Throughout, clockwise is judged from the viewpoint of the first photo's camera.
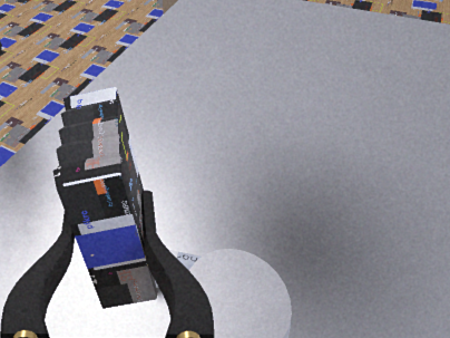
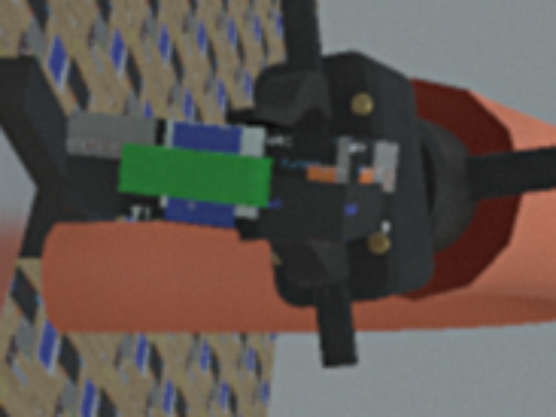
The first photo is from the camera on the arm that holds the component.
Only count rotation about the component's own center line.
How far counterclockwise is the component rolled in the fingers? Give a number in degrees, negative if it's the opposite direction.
+13

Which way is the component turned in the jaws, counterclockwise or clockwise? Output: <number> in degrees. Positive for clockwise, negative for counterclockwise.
-13
